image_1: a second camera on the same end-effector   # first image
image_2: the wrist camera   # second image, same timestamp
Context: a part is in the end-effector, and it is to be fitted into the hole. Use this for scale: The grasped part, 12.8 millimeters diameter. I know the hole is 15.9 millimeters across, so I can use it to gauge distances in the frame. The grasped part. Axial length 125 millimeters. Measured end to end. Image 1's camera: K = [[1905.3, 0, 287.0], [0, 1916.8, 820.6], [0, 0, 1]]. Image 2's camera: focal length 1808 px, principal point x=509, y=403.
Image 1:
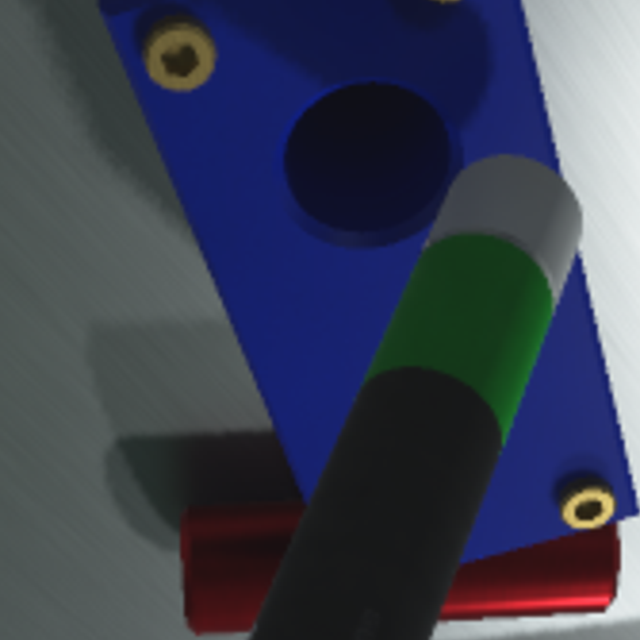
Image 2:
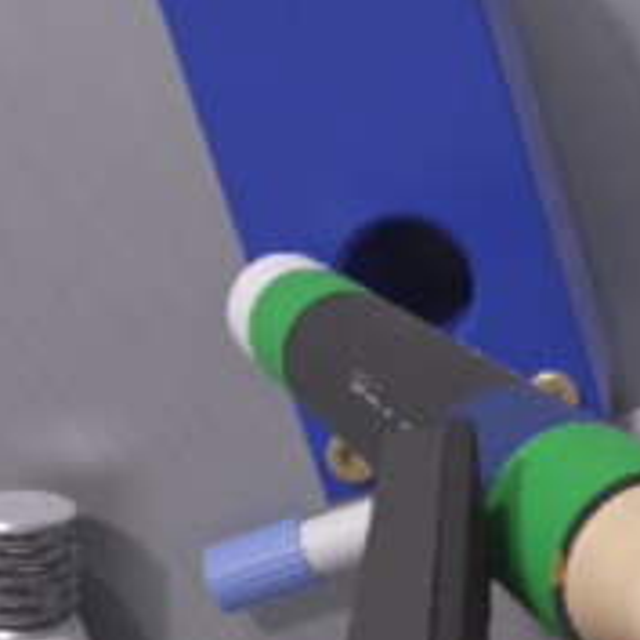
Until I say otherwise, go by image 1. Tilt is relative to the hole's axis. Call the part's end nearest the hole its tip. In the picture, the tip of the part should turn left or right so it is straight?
left
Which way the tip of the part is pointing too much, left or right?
It points too much to the right.
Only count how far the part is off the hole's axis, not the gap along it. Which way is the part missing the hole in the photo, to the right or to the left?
It's missing it to the right.
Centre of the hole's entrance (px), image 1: x=368, y=166
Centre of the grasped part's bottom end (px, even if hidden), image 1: x=516, y=211
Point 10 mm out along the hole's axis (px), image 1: x=377, y=229
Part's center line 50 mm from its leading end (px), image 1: x=356, y=599
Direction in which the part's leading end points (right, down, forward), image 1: [0.31, -0.77, 0.56]
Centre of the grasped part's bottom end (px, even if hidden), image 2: x=283, y=310
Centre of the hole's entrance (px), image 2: x=405, y=289
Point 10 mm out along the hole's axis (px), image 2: x=395, y=305
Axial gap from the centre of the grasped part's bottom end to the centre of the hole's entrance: 9.4 mm
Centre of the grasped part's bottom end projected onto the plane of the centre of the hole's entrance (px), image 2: x=297, y=294
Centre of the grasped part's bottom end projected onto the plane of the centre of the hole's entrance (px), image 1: x=503, y=152
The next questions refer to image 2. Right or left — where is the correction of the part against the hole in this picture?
Right
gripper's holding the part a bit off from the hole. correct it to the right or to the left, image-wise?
to the right
